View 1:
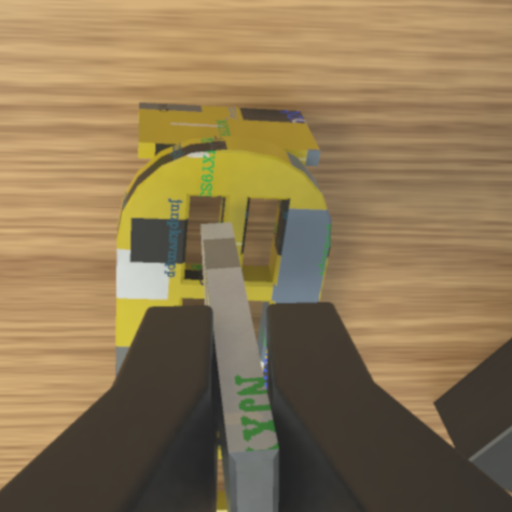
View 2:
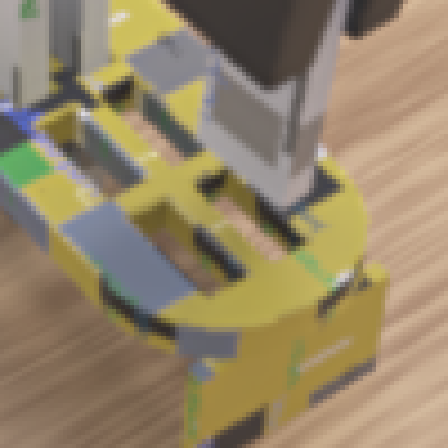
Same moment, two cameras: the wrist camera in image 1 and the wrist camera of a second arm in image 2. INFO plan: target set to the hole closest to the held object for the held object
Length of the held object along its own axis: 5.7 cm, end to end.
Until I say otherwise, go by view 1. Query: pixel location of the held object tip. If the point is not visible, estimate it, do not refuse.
(217, 265)

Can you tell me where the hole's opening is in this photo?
(204, 241)

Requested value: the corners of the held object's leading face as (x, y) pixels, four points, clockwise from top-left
(204, 226), (227, 224), (229, 301), (208, 303)

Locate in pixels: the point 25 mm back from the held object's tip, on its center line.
(229, 346)

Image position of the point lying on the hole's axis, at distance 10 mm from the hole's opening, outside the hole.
(208, 269)

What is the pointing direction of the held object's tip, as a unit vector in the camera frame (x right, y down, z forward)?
[-0.06, -0.52, 0.85]

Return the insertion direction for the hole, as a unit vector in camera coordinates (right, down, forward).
[-0.07, -0.57, 0.82]

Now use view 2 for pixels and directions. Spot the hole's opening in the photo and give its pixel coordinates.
(249, 210)

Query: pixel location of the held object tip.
(251, 168)

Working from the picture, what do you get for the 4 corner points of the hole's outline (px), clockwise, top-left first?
(191, 182), (228, 163), (309, 239), (272, 259)

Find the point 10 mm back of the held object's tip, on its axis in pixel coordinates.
(260, 118)

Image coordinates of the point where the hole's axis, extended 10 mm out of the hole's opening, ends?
(254, 160)

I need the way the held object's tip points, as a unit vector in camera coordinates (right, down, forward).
[-0.01, 0.65, 0.76]

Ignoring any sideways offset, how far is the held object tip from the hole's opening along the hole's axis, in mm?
10 mm

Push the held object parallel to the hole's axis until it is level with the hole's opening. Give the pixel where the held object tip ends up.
(246, 220)

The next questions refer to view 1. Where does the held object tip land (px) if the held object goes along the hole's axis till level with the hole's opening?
(212, 236)

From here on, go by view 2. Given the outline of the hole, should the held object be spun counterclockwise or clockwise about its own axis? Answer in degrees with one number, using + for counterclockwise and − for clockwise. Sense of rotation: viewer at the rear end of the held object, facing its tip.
-7

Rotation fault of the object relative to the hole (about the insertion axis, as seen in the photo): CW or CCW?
CCW

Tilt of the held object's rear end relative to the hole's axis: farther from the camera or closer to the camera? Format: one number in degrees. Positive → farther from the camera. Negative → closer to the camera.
-2

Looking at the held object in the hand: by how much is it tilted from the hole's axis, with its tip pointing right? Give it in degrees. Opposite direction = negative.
-3

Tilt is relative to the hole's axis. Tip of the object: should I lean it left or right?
Right.

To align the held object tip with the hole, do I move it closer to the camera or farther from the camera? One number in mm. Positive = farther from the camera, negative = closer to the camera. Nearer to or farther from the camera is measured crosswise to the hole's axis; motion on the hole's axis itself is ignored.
2

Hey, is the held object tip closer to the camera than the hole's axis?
Yes
